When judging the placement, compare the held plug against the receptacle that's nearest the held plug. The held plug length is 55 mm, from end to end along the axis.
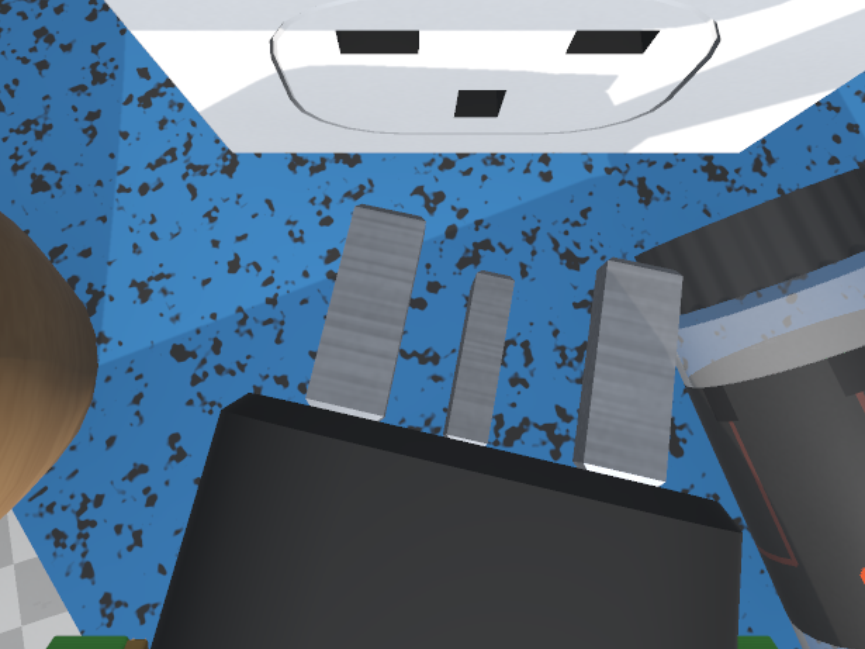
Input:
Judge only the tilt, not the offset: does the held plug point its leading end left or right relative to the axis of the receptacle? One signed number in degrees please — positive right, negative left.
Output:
11.6
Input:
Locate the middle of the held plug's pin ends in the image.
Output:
(500, 264)
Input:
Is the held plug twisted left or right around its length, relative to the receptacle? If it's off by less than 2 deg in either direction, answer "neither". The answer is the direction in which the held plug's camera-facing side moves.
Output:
neither
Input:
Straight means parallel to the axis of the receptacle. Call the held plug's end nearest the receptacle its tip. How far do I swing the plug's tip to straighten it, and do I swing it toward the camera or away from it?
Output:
6.5°, toward the camera
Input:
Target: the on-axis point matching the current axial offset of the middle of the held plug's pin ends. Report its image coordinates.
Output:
(490, 264)
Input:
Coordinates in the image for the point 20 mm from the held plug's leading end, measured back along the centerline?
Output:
(463, 478)
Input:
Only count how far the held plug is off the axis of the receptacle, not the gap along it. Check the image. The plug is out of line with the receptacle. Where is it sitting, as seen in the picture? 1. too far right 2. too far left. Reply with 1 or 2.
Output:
1
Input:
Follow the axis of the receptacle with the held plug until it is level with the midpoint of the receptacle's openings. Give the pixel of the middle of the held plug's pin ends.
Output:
(494, 81)
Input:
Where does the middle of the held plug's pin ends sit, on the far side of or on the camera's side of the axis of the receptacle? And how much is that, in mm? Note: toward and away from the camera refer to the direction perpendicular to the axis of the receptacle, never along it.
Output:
0.5 mm to the far side
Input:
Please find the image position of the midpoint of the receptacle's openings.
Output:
(485, 80)
